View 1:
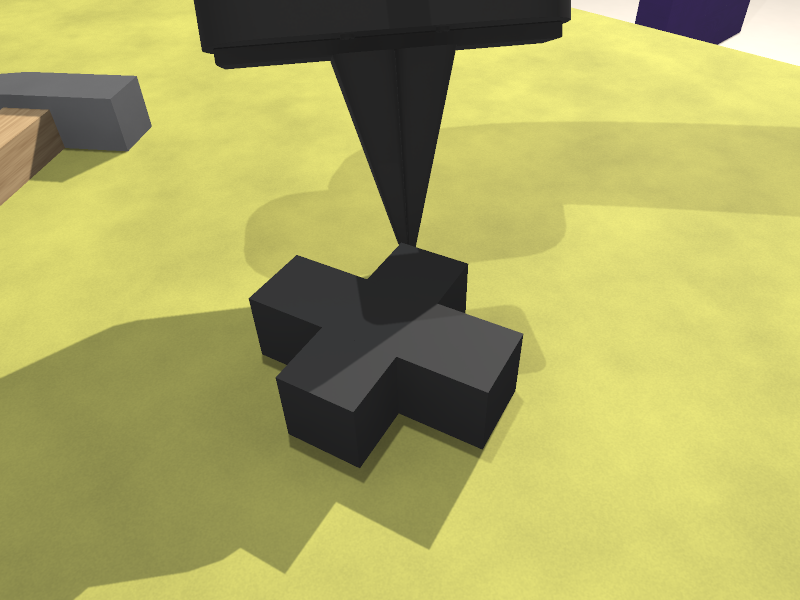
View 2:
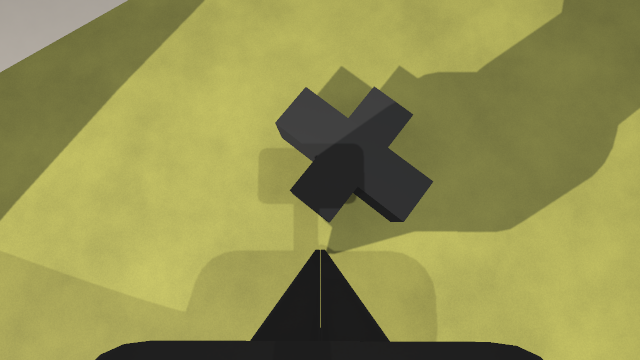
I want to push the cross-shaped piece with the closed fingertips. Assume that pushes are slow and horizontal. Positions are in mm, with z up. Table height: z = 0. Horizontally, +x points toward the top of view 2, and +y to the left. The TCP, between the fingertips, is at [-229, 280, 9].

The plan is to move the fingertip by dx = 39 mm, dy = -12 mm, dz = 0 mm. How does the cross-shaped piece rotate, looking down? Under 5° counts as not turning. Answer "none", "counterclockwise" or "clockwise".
none

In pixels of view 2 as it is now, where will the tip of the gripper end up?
[340, 191]

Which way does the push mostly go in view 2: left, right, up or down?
up

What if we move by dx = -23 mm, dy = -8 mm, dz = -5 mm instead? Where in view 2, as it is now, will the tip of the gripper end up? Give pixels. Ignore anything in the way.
[333, 297]
